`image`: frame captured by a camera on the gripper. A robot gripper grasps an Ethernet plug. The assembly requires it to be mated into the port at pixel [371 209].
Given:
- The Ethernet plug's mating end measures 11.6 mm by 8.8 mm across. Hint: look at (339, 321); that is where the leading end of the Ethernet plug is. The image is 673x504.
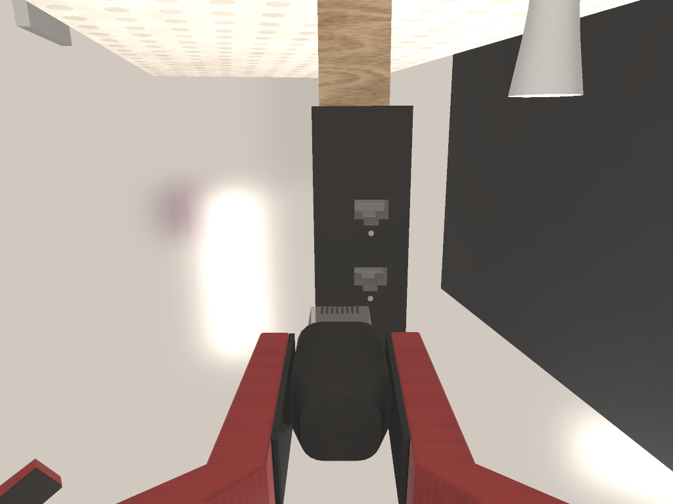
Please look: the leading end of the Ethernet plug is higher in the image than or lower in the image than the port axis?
Lower
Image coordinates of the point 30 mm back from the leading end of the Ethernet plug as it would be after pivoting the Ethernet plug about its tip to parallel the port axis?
(340, 404)
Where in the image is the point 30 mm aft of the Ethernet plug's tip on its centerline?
(340, 404)
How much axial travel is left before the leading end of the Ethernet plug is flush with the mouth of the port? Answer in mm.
Hard to tell from nearly end-on: probably 67 to 85 mm. A side view would help.
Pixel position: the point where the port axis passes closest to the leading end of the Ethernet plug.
(396, 278)
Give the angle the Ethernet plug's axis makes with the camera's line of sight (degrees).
23°
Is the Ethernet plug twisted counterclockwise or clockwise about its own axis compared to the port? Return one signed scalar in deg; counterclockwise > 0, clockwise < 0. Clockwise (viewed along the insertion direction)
0
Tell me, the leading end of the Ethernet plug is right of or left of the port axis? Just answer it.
Left
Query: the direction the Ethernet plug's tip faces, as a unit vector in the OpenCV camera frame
[0.00, -0.26, 0.96]
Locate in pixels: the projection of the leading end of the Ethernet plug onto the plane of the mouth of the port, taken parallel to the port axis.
(339, 235)
